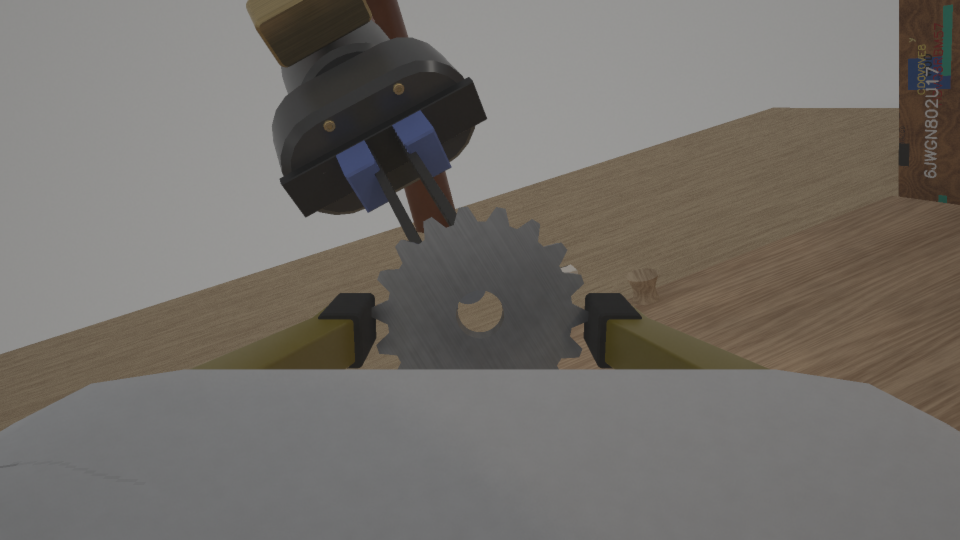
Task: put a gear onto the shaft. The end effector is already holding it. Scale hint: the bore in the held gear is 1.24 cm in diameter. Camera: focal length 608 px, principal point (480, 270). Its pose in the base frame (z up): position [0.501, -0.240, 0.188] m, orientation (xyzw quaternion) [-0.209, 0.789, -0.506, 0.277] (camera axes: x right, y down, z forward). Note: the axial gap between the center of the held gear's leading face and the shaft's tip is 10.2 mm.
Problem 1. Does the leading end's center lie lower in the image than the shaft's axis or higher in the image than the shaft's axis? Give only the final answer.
lower
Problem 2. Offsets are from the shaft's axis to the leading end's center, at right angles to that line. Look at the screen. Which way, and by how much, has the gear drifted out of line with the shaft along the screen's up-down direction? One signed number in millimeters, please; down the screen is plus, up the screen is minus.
+6.1 mm
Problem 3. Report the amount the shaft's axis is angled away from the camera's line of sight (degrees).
4
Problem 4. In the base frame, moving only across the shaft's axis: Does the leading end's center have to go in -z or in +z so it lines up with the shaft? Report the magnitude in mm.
6.3 mm +z
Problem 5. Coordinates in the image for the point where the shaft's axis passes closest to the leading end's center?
(470, 287)
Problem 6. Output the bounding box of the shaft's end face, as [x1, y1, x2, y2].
[449, 267, 486, 304]
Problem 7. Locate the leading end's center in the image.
(479, 309)
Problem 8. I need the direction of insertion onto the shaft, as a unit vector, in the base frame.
[0.70, -0.65, -0.29]
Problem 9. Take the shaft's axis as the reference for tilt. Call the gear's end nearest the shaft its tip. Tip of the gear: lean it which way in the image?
Left
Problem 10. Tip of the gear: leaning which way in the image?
Right
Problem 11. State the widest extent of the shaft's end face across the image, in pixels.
37
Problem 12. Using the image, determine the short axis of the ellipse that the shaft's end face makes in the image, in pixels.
36
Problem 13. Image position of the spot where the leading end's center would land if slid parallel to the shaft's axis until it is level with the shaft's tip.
(477, 306)
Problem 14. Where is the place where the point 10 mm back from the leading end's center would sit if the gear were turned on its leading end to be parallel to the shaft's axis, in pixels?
(482, 313)
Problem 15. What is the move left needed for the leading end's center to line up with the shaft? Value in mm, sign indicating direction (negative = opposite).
2.7
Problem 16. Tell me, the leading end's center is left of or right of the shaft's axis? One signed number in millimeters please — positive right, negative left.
2.7
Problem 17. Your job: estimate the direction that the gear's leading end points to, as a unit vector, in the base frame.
[0.65, -0.69, -0.31]
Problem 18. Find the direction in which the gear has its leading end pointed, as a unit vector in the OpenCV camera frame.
[0.00, -0.03, 1.00]
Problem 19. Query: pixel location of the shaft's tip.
(468, 285)
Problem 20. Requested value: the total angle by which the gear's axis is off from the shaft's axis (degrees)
4
